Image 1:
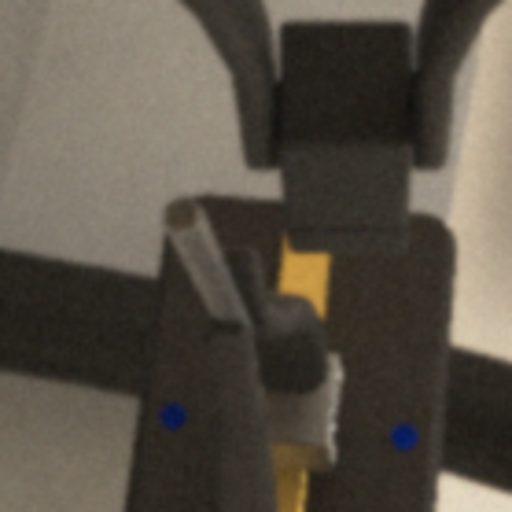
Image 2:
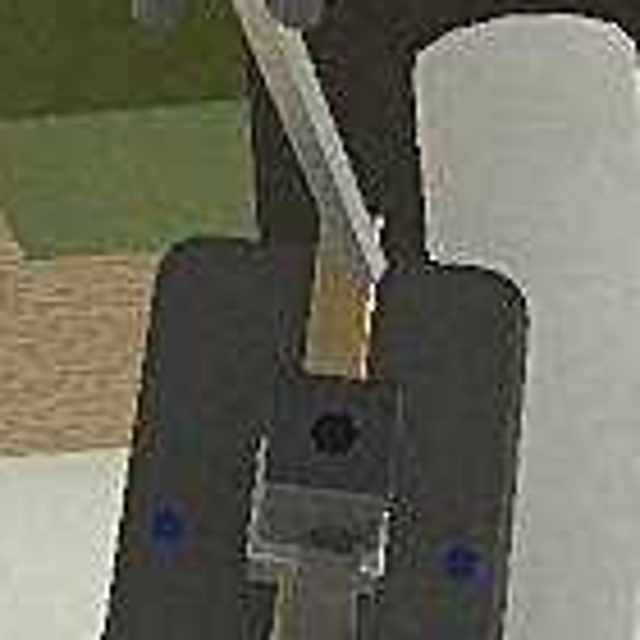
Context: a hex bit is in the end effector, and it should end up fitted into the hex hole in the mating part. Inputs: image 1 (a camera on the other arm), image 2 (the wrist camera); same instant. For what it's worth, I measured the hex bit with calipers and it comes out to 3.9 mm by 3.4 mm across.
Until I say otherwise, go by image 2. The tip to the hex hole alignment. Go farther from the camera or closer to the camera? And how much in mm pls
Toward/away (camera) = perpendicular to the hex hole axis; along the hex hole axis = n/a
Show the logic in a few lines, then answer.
Image 2: tip at (365, 266), hex hole at (333, 433)
Image 1: tip at (181, 214), hex hole at (347, 197)
Let g be the gap along the axis, d the offset away from image 2's camera, and s the offset to the right in image 2
s ≈ 0.1 mm
In image 2 it looks 15.4 mm out along the axis: 0.25 g + 0.97 d = 15.4
In image 1 it looks 1.2 mm out along the axis: 0.39 g + 0.04 d + 0.92 s = 1.2
Solving: g = 1.2 mm, d = 15.6 mm
Final answer: closer, 15.6 mm

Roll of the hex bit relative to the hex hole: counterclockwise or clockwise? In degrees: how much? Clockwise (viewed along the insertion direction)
counterclockwise, 5°

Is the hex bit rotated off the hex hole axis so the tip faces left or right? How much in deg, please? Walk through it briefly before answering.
Tip at (365, 266)
50 mm back along its center line: (273, 35)
If it were straight, that would be at (407, 45)
The difference has a component of 133.4 px left
At about 14.01 px/mm, that's 133.4 / 14.01 = 9.5 mm
Its tail end leans asin(9.5 / 50) = 11° that way, so its tip points right
Final answer: right, 11°
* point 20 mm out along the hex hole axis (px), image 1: (349, 274)
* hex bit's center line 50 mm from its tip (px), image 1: (222, 298)
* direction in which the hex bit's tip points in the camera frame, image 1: [0.00, -0.20, -0.98]
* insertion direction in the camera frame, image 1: [0.00, -0.38, -0.93]
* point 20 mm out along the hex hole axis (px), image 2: (345, 372)
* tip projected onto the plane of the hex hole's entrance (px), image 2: (365, 271)
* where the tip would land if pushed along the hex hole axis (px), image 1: (180, 209)
